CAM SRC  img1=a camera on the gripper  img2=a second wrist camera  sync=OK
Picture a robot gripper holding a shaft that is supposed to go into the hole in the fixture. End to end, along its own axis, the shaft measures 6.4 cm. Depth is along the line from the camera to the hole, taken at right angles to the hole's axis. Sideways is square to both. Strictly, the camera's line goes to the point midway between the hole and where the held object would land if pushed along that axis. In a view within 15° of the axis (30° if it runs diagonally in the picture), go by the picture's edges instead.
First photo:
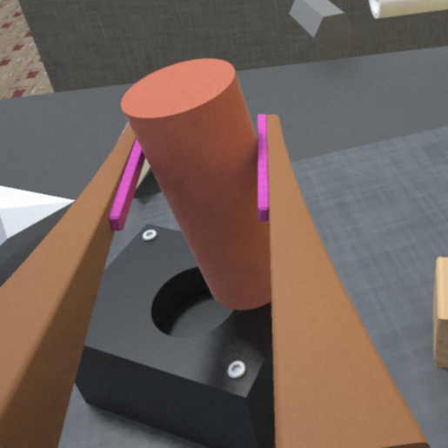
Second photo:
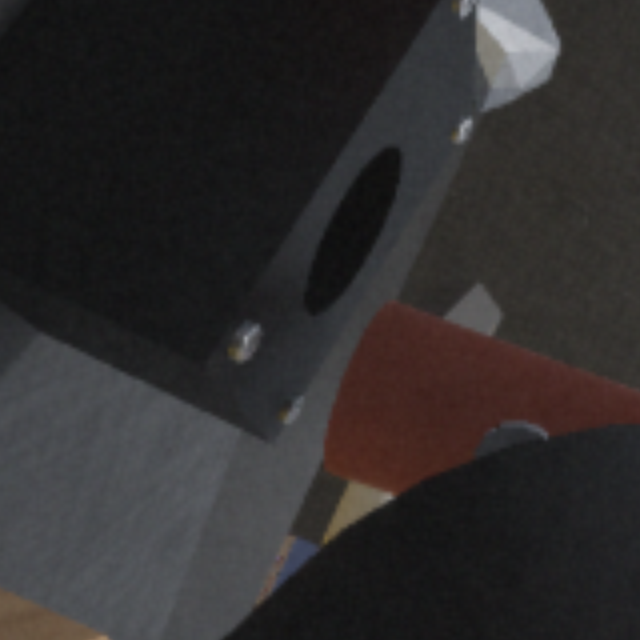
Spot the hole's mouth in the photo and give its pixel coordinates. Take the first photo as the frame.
[195, 299]

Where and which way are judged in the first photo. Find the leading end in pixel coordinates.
[253, 271]

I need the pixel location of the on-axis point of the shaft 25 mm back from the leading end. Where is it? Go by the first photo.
[229, 210]

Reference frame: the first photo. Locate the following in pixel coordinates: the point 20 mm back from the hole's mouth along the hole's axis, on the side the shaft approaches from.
[181, 253]

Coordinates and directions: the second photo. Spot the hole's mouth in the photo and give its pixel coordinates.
[355, 231]

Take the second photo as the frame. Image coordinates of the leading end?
[363, 386]

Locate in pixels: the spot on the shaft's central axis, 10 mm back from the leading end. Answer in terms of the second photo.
[431, 411]

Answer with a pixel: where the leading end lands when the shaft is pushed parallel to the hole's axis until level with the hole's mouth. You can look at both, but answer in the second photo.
[295, 353]

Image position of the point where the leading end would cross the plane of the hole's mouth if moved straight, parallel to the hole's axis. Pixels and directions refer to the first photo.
[258, 294]

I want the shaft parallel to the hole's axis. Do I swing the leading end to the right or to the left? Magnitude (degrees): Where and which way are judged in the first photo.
7 degrees left

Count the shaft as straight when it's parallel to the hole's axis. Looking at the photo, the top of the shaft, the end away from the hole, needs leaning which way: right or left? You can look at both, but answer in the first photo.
right

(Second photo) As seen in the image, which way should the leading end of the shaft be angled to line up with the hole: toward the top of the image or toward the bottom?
top

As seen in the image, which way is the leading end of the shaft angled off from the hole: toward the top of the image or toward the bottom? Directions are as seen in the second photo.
bottom
